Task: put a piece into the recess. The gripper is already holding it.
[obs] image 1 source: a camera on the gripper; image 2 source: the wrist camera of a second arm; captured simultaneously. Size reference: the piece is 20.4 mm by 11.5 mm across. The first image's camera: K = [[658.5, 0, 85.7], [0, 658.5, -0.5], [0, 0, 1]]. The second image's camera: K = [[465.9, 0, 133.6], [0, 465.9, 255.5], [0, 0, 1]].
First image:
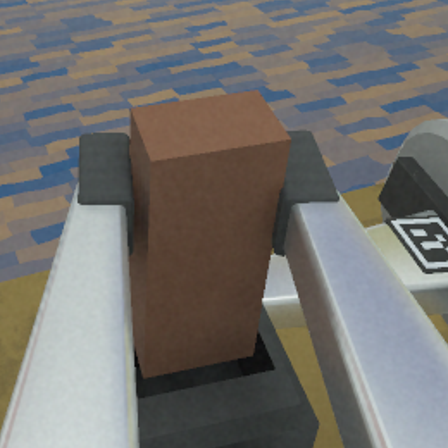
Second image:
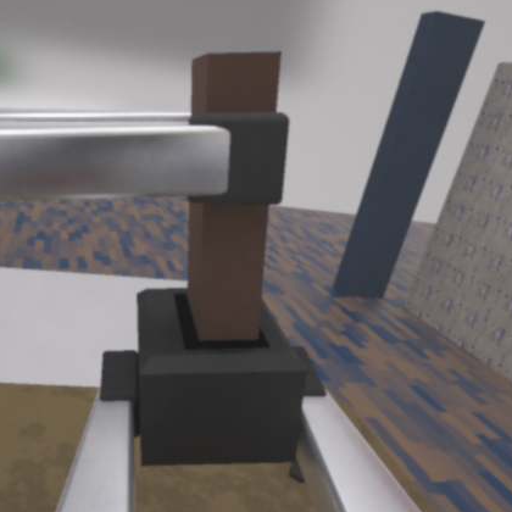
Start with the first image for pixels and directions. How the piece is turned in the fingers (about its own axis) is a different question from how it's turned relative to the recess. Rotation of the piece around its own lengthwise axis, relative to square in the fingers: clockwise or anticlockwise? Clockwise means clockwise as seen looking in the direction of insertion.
Anticlockwise
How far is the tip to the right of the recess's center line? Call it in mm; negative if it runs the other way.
-1
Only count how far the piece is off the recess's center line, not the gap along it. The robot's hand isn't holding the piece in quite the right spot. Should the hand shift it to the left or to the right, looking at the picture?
It should shift it to the right.
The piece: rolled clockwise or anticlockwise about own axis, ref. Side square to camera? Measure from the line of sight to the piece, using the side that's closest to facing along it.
Anticlockwise
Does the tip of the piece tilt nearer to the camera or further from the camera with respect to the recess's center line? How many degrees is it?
0°
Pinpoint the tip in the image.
(188, 337)
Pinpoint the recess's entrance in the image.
(192, 340)
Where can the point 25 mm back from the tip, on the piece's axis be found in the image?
(196, 245)
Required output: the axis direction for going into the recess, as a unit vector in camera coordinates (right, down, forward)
[0.02, 0.86, 0.50]
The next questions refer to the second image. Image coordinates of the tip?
(219, 315)
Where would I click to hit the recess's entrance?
(216, 317)
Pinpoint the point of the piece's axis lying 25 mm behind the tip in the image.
(224, 201)
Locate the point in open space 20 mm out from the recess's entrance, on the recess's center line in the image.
(220, 227)
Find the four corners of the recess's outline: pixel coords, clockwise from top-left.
(173, 293), (241, 291), (270, 347), (184, 349)
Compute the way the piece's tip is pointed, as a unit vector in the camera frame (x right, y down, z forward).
[0.02, 0.94, 0.35]
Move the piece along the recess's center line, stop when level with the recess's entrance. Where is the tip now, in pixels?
(219, 316)
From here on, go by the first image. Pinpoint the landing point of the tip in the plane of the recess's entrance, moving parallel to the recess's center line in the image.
(188, 337)
